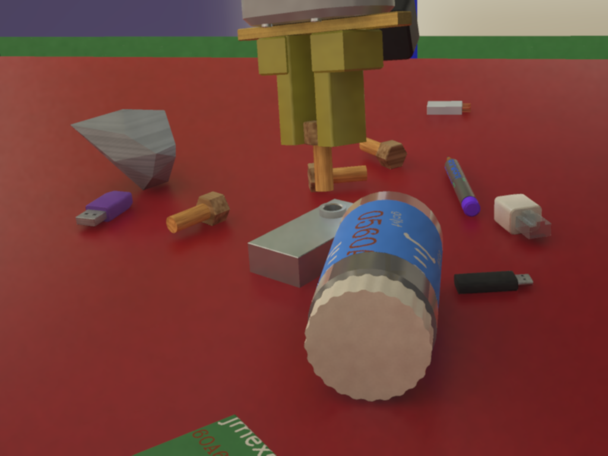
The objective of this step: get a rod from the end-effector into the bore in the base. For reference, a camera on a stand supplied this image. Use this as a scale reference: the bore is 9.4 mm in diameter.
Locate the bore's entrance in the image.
(332, 207)
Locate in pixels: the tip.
(324, 190)
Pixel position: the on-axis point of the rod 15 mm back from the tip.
(322, 159)
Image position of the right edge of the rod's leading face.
(333, 189)
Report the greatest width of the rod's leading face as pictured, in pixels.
18 px
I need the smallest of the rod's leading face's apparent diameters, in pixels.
3 px
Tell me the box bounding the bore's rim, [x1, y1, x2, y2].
[323, 203, 342, 210]
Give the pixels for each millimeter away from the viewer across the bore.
0.7
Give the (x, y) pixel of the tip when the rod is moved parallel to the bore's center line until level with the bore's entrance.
(325, 209)
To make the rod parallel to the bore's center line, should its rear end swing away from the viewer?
no
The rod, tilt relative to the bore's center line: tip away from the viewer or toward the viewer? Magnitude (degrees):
toward, 12.0°
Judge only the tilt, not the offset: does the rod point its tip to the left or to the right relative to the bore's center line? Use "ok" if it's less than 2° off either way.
ok
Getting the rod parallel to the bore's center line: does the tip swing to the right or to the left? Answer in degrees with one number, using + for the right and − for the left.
-0.6
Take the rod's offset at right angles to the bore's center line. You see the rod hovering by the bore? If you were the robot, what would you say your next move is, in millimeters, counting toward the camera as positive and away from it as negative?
-3 mm
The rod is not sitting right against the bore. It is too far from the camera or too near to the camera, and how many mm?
Too near to the camera, by 3 mm.
